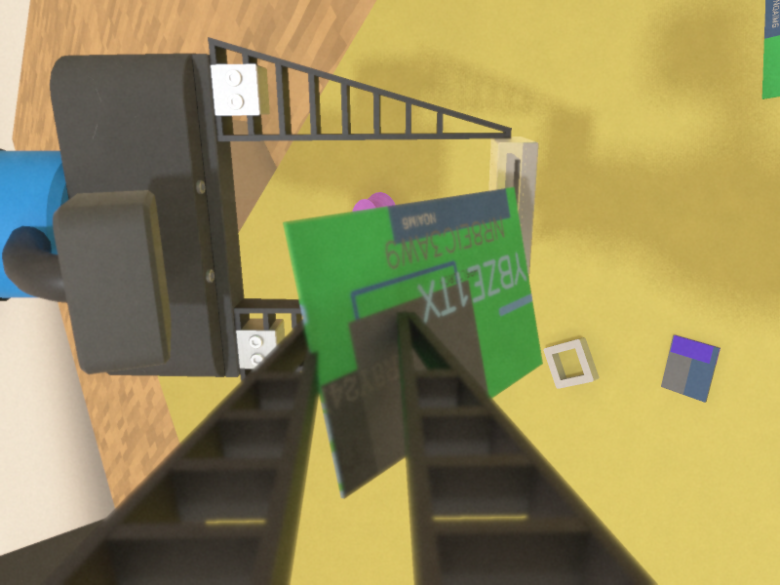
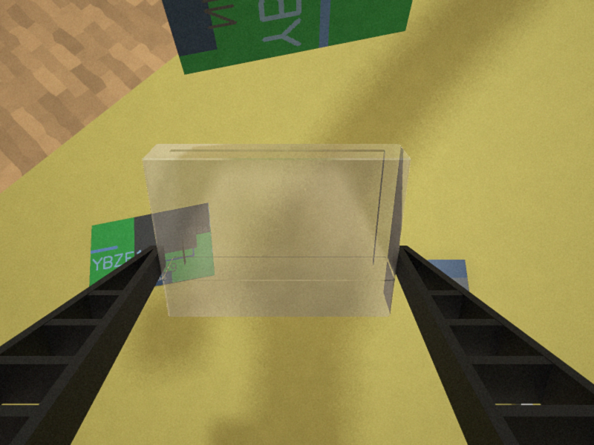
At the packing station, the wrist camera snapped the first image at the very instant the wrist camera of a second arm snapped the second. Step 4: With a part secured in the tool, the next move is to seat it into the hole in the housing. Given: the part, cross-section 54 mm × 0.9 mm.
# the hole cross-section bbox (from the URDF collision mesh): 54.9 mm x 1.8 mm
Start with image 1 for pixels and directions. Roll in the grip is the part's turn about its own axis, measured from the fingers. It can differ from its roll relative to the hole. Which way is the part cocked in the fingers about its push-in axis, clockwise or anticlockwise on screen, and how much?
anticlockwise, 13.8°
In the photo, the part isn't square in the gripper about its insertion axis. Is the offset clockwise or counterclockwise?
Counterclockwise
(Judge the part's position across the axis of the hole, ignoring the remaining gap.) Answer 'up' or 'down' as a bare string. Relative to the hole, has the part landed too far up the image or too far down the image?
down
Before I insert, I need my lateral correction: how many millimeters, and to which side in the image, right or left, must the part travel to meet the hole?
2.9 mm, left
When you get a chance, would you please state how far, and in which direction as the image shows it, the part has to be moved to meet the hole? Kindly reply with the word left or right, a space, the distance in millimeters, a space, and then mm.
left 2.9 mm
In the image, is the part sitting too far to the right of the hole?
Yes
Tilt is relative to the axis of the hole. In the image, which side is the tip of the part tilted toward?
Right
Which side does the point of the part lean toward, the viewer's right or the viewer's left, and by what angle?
The viewer's right, 33.2°
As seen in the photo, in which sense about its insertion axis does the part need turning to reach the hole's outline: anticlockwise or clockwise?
clockwise
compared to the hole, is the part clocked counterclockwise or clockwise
counterclockwise
